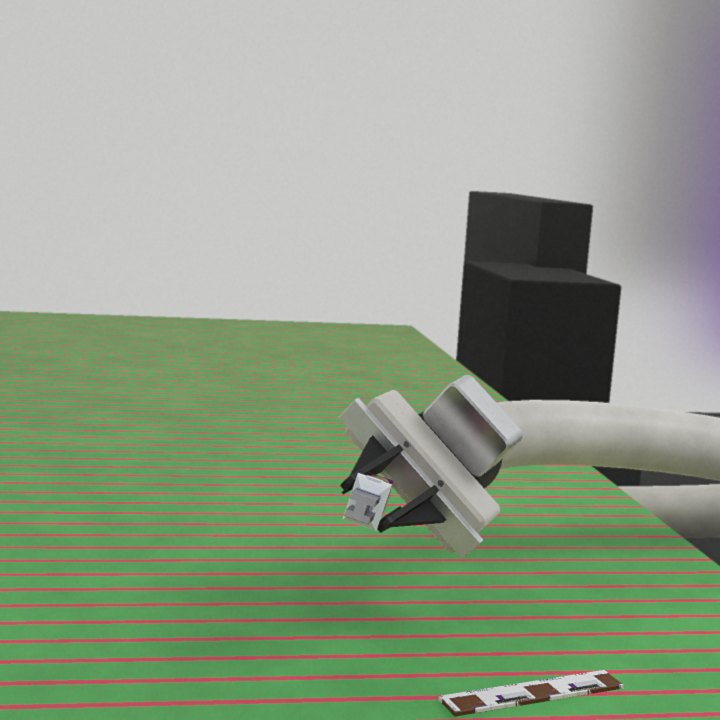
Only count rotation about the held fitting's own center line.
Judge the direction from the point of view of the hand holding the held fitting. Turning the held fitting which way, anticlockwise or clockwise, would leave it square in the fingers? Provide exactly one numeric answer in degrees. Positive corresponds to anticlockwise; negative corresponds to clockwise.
29
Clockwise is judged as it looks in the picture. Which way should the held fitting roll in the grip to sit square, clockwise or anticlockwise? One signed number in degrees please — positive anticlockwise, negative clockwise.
-29
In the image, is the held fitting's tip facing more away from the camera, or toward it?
toward
